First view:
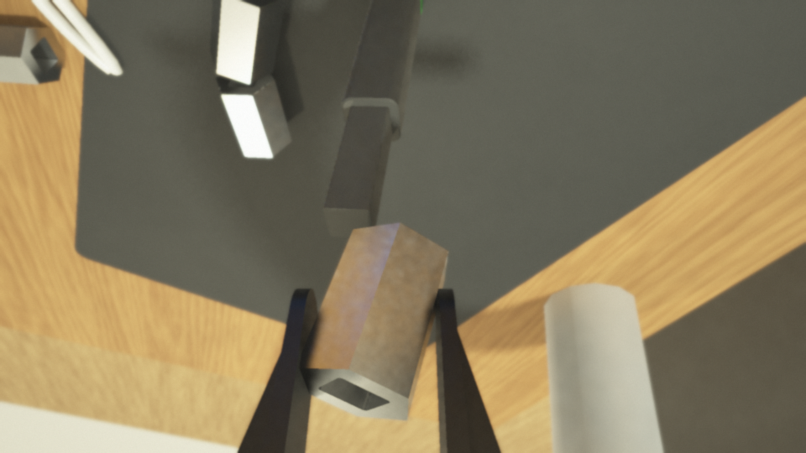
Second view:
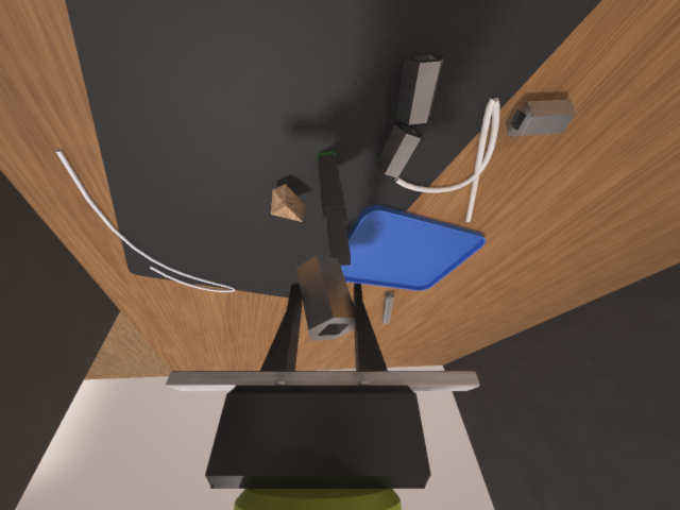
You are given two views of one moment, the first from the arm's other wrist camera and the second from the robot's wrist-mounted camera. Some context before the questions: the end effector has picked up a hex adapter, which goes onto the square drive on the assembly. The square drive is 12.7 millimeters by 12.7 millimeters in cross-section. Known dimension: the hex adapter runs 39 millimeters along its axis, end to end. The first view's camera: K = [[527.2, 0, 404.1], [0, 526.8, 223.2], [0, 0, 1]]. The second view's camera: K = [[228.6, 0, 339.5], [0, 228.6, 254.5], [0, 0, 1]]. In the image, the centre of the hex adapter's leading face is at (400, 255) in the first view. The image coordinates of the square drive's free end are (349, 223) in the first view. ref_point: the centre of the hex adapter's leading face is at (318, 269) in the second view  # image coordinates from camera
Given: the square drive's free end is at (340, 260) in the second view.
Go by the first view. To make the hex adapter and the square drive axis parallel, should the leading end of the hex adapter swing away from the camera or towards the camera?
Away
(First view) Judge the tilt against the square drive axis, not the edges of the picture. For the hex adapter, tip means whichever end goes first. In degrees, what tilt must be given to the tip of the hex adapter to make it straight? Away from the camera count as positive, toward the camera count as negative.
+2°
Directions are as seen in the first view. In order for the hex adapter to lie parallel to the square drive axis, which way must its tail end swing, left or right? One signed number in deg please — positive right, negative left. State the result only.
9
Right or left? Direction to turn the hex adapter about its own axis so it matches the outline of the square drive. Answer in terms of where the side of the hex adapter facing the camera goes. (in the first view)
Left
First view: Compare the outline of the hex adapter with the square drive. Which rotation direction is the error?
Clockwise
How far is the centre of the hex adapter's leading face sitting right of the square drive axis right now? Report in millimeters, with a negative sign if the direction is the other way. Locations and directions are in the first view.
15.1
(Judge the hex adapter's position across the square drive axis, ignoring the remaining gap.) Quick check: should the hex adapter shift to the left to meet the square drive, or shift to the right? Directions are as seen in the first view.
It should shift to the left.
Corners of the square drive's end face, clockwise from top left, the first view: (322, 207), (369, 209), (374, 238), (330, 236)
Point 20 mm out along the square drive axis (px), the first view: (335, 285)
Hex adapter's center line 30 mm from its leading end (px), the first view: (365, 357)
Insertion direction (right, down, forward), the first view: [0.11, -0.78, 0.62]
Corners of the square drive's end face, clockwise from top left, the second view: (330, 255), (350, 252), (350, 264), (332, 267)
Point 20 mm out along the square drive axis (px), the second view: (344, 286)
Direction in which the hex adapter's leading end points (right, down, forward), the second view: [-0.26, -0.75, 0.61]
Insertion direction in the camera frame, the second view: [-0.11, -0.77, 0.62]
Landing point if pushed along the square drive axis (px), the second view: (317, 260)
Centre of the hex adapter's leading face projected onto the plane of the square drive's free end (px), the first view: (403, 233)
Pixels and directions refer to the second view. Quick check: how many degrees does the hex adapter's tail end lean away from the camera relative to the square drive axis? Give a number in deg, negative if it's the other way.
0
